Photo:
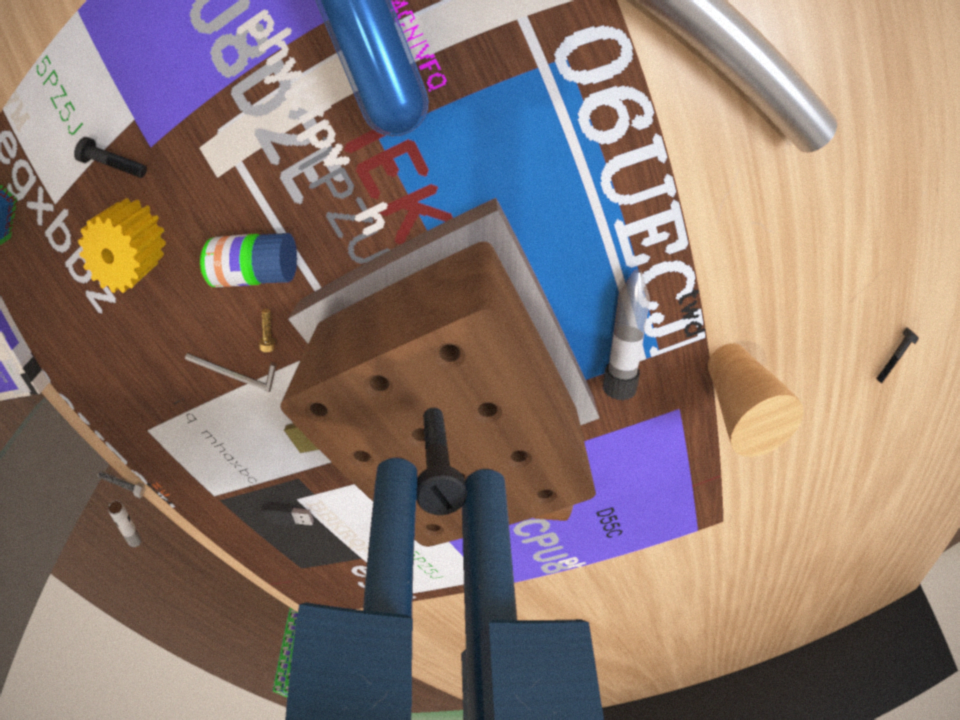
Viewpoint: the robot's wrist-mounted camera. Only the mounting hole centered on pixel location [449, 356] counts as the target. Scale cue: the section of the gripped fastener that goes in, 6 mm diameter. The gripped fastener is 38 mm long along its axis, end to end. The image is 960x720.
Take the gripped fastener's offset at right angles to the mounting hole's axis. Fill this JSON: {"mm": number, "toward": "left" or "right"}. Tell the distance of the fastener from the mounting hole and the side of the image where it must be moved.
{"mm": 3, "toward": "right"}

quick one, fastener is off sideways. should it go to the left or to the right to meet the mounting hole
to the right

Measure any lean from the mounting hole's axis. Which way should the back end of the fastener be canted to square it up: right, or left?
It should be canted left.

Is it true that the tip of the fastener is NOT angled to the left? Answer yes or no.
no

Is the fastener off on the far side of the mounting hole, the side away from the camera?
Yes

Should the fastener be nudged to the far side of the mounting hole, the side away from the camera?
No

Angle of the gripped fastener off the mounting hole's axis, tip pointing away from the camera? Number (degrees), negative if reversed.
15

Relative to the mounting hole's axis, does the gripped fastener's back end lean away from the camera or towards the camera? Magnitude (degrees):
15° towards
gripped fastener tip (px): (433, 415)
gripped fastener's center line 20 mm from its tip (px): (437, 453)
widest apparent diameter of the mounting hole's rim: 22 px
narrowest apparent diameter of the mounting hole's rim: 17 px
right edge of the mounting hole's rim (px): (460, 356)
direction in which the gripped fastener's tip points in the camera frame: [-0.13, -0.37, 0.92]
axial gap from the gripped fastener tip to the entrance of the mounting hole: 1.1 cm
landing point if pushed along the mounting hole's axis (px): (435, 391)
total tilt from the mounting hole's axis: 16°
